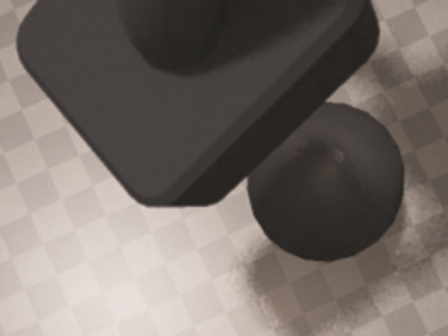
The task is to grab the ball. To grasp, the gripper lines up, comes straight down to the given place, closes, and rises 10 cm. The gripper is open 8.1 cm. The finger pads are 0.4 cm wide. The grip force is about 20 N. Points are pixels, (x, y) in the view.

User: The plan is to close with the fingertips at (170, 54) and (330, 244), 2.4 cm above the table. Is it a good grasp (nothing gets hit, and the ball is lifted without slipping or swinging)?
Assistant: No
